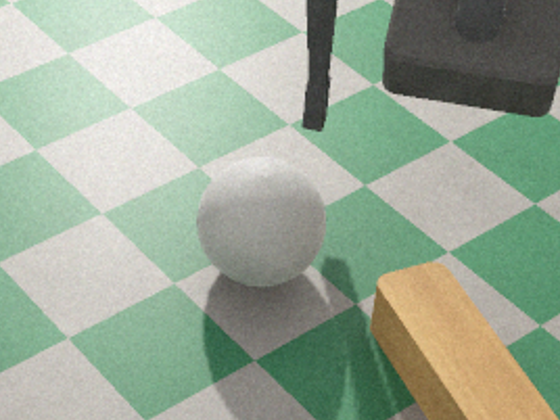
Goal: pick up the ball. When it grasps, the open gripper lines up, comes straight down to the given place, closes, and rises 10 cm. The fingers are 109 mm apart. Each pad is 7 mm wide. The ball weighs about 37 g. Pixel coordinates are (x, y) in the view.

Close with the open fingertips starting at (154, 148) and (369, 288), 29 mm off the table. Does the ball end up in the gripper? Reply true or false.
true
